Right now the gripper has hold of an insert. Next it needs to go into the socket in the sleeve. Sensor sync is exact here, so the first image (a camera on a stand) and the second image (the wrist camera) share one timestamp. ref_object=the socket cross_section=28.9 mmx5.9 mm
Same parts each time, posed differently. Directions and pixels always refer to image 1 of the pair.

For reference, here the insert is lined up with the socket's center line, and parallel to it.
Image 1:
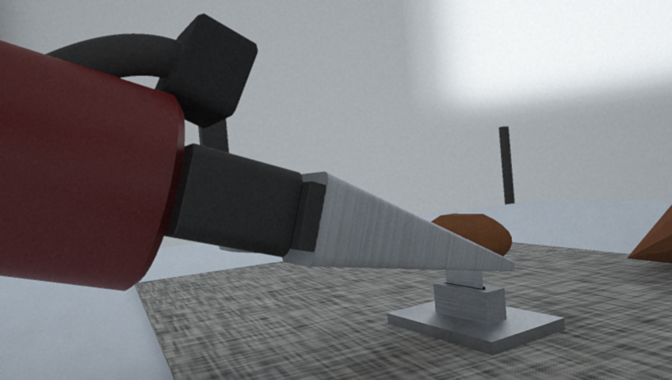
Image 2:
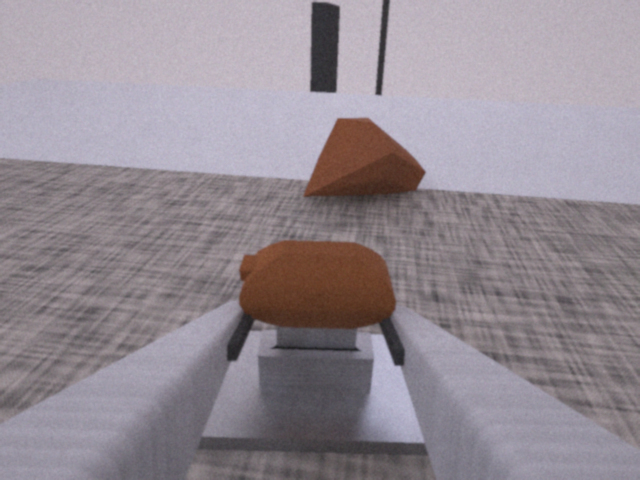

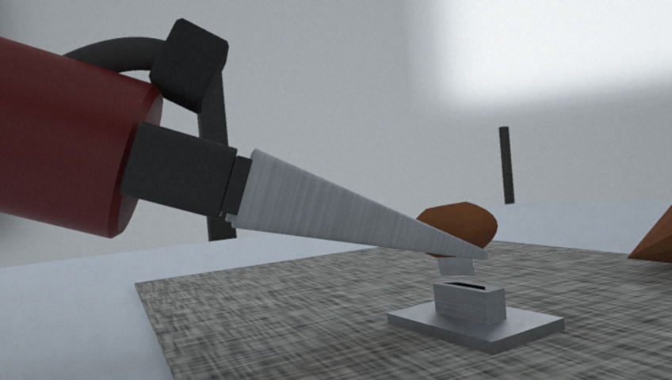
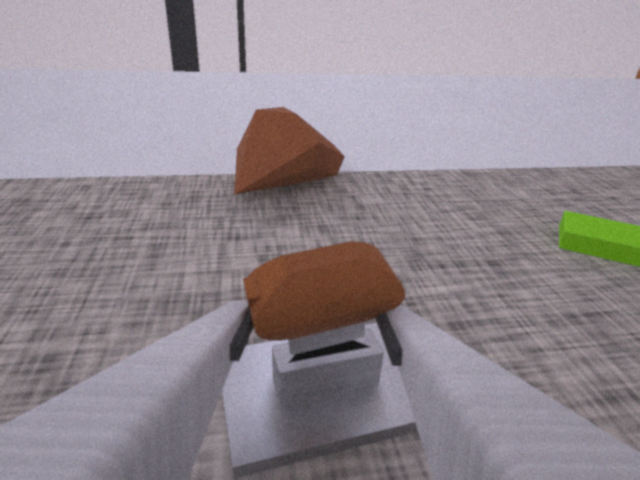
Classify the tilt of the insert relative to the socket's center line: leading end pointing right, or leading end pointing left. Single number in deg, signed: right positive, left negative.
7.2
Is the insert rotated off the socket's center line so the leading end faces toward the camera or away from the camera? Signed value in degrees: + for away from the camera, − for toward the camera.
-1.9
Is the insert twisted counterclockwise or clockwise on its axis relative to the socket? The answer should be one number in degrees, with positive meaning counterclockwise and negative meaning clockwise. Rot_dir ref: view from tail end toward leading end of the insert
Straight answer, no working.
-1.4
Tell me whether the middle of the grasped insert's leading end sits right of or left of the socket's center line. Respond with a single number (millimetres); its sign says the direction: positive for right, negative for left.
-2.7

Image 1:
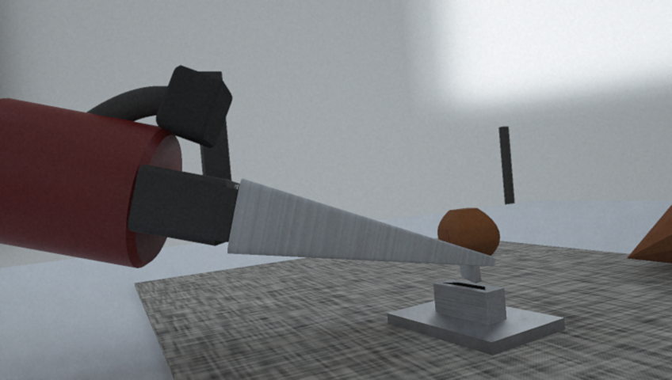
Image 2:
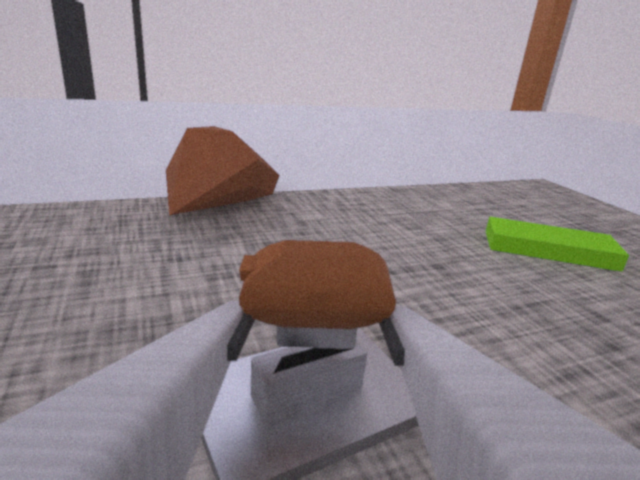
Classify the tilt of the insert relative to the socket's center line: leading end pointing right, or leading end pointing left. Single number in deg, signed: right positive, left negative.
2.9
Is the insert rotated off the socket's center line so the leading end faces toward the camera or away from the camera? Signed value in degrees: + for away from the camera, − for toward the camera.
-2.3
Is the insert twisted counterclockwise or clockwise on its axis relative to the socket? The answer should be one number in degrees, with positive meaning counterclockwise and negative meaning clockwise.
-29.5
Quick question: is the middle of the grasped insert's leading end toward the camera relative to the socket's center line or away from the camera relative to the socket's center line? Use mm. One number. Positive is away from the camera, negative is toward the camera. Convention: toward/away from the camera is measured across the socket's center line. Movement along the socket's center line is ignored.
-0.7
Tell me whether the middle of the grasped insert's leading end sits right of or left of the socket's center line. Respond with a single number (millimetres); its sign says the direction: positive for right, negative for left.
2.6

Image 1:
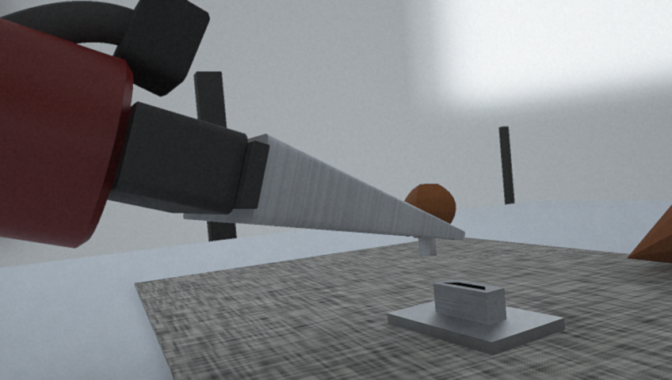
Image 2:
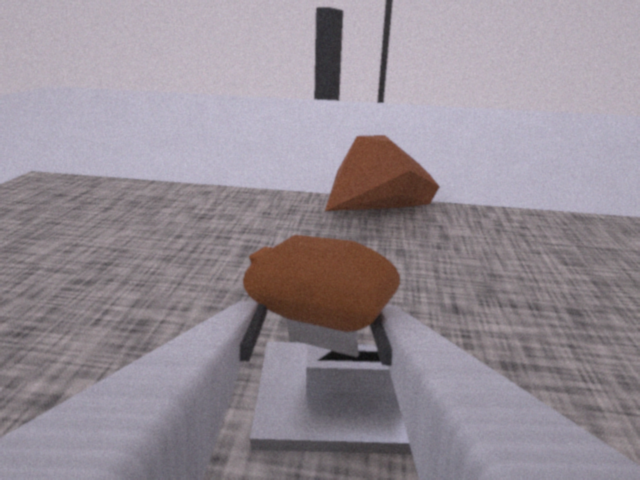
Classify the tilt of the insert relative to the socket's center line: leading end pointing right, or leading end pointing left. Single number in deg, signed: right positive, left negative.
-1.0
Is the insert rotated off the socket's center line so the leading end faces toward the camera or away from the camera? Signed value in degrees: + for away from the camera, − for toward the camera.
-9.3
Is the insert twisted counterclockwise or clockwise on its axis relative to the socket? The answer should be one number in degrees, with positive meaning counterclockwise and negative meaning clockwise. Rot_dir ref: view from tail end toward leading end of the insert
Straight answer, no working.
-28.0
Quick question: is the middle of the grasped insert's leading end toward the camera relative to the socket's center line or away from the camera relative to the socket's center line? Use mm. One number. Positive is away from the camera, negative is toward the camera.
0.1
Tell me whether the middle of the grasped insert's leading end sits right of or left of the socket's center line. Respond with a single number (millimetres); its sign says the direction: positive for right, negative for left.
-17.2

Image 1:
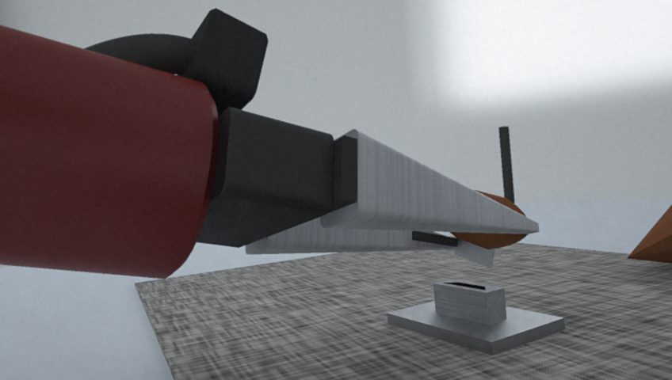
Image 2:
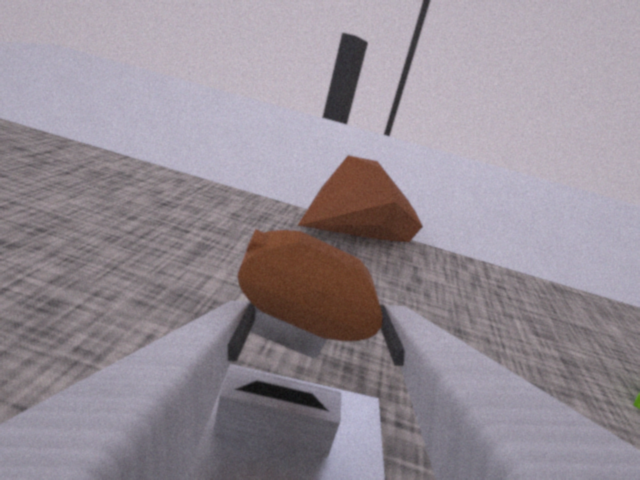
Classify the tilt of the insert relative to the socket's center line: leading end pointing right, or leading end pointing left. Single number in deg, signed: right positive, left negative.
-12.3
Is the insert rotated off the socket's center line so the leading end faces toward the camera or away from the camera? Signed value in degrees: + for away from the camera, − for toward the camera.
7.0
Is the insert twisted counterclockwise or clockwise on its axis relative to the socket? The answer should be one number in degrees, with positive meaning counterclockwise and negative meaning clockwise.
3.5
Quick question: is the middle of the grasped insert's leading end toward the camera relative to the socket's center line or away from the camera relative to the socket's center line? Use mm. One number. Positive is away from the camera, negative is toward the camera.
11.2
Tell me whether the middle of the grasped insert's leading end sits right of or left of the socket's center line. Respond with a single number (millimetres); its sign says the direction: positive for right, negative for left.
4.7
